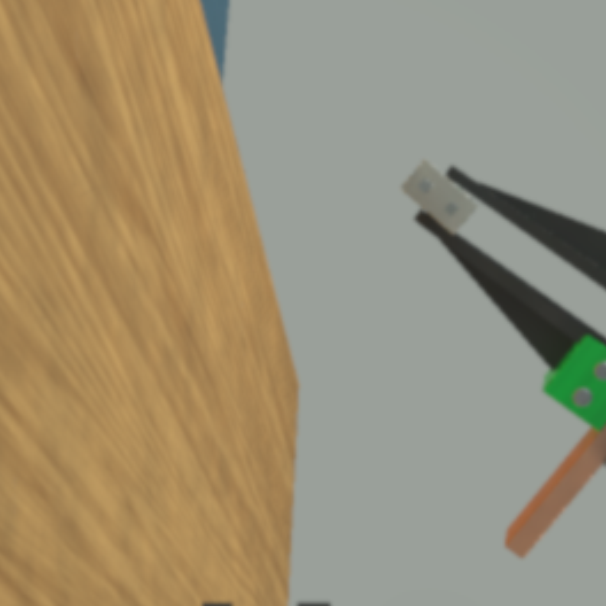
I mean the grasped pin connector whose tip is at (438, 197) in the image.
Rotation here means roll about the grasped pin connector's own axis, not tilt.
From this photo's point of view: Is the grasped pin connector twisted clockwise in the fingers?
yes

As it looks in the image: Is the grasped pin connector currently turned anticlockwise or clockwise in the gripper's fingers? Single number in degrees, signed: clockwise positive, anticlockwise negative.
6

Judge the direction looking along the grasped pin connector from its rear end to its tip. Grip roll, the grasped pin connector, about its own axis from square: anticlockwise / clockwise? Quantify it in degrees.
anticlockwise, 6 degrees
